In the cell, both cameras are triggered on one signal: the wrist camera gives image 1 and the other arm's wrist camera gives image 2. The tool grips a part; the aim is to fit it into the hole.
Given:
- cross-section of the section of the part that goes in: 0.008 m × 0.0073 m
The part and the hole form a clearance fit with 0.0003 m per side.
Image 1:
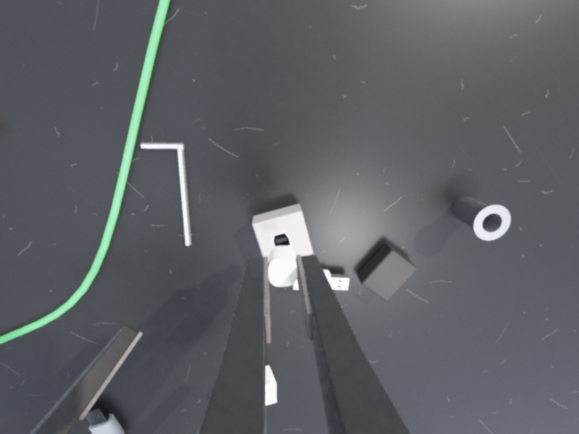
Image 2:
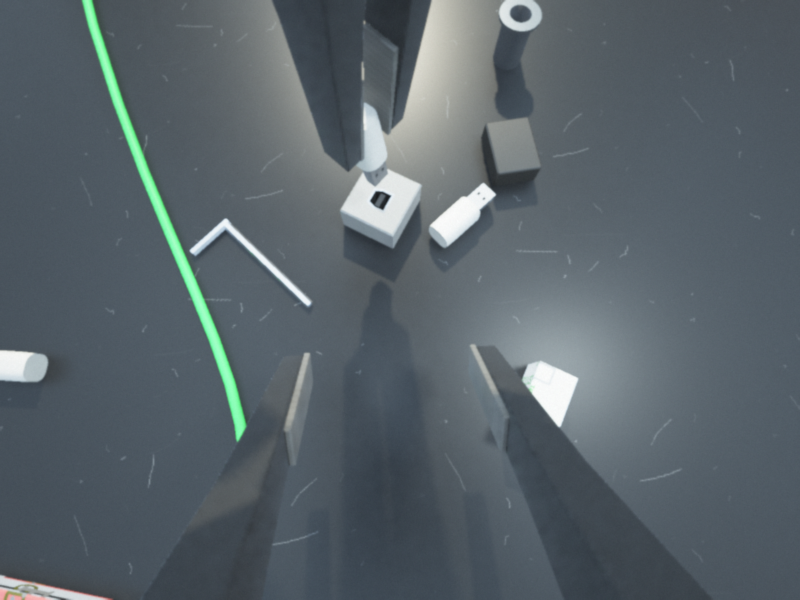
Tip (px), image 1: [282, 252]
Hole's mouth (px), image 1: [281, 240]
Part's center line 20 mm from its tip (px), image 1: [282, 263]
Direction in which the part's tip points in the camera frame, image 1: [-0.03, -0.15, 0.99]
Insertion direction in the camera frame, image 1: [-0.05, -0.31, 0.95]
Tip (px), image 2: [375, 176]
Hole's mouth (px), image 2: [379, 199]
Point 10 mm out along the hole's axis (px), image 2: [379, 188]
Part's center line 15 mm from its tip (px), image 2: [368, 152]
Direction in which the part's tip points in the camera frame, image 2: [0.13, 0.33, 0.94]
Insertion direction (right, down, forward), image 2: [-0.01, 0.24, 0.97]
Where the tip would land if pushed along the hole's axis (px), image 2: [377, 197]
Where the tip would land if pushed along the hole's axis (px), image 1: [281, 238]

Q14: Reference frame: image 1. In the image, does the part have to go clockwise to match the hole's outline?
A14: No.

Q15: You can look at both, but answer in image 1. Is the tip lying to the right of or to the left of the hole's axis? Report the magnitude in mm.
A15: 0 mm

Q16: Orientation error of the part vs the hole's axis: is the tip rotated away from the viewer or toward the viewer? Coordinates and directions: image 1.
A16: Away

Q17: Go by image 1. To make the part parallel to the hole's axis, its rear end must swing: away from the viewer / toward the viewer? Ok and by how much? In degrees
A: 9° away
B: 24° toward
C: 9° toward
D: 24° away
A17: A

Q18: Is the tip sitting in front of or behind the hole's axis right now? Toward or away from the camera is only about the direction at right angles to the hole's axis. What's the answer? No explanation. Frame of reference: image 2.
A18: Behind

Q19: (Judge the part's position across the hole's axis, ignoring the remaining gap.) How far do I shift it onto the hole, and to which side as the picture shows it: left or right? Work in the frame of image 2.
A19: 1 mm to the right
